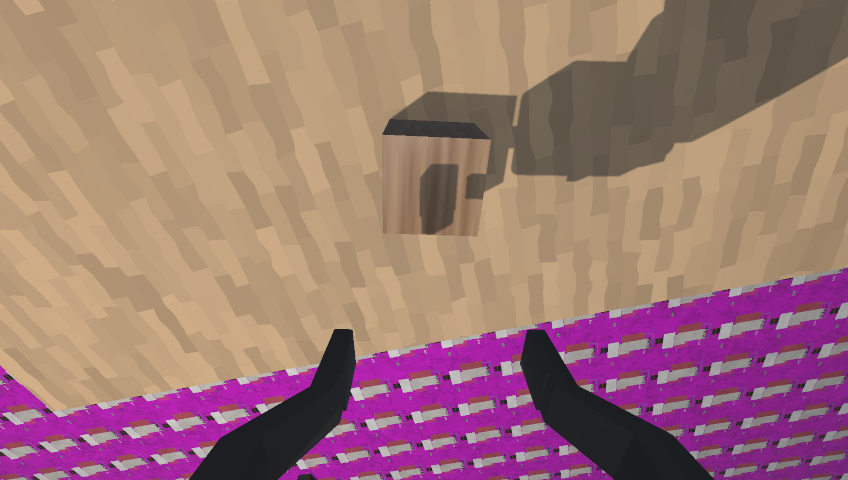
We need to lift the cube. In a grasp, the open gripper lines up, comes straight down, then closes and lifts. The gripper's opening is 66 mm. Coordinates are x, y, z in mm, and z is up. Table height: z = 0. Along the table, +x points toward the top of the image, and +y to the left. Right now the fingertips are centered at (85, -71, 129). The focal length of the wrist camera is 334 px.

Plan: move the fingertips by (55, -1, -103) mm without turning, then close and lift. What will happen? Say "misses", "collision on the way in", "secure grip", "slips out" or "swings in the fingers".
secure grip

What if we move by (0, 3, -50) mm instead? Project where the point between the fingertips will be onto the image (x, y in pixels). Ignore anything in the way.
(428, 275)

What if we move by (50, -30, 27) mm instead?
(569, 279)
